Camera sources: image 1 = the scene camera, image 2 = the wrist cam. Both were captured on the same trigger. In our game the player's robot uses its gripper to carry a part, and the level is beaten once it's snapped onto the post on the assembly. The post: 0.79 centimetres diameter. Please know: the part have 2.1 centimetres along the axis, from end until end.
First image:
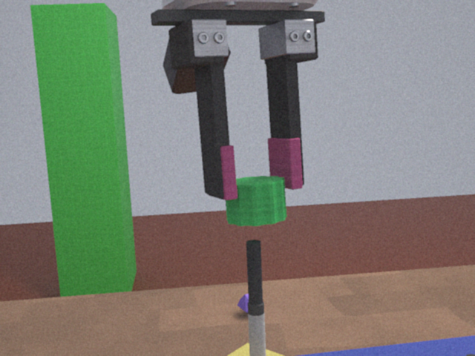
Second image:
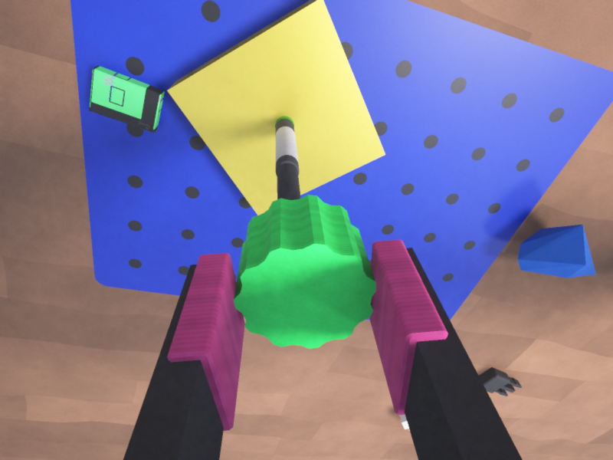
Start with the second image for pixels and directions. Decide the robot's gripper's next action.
Swing the part's back end 3° away from the camera, pivoting on its leading end. Shift the part 2.8 mm left. Then slide it straight on.
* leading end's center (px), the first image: (256, 219)
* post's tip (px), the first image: (253, 241)
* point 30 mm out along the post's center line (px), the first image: (251, 186)
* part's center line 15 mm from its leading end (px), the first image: (254, 191)
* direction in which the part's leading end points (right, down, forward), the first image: [0.07, 0.99, 0.13]
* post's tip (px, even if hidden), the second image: (290, 224)
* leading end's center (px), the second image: (302, 246)
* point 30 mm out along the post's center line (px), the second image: (295, 298)
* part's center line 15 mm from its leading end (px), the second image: (304, 283)
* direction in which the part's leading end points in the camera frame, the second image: [-0.06, -0.54, 0.84]
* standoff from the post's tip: 11.8 mm
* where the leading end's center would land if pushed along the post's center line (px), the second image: (299, 222)
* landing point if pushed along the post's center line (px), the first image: (257, 240)

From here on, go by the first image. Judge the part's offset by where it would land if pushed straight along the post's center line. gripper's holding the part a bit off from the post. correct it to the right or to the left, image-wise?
to the left
